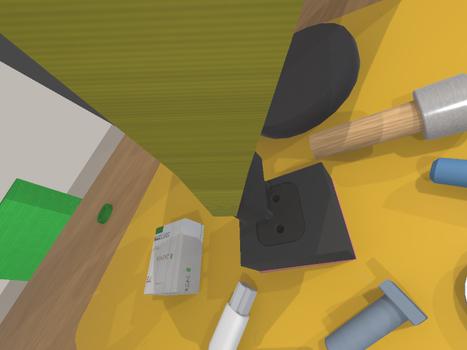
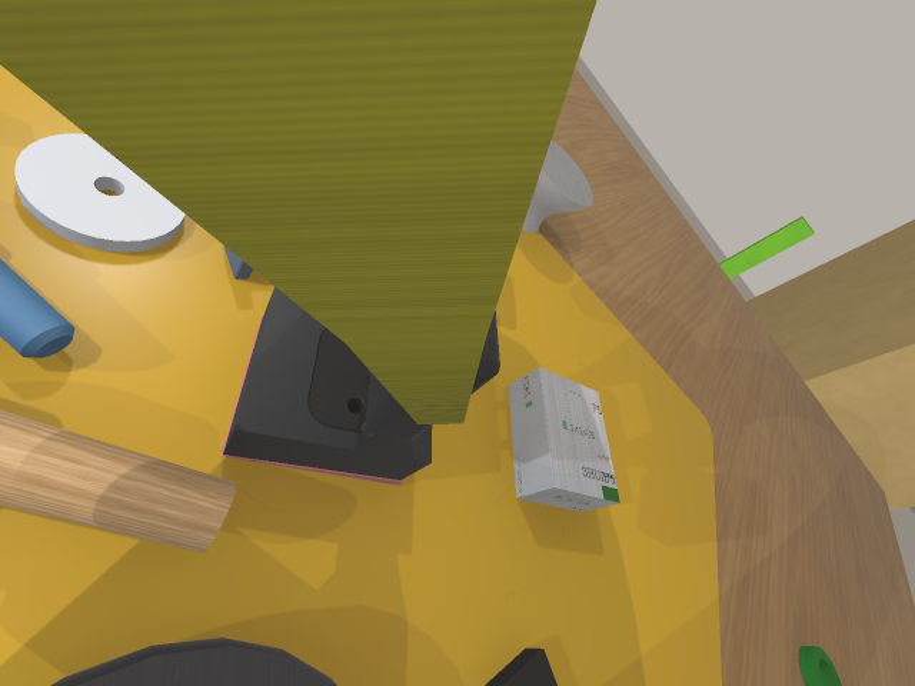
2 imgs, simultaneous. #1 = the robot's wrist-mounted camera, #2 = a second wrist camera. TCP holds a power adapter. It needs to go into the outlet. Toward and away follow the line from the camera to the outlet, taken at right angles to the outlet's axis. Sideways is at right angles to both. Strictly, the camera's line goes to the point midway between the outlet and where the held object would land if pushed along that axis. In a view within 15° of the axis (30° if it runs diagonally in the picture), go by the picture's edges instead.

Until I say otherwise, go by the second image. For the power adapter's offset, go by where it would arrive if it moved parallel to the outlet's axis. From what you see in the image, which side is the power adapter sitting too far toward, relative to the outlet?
The right
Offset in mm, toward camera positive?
4.5 mm
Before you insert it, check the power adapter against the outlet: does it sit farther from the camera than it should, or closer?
Closer
